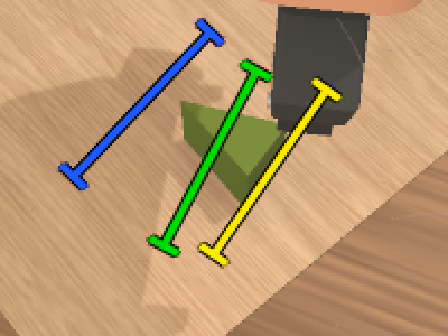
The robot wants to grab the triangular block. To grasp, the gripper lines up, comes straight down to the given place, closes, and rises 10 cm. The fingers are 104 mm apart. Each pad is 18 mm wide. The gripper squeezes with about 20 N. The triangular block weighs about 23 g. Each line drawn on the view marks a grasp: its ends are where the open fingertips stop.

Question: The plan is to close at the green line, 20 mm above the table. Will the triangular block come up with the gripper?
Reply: Yes
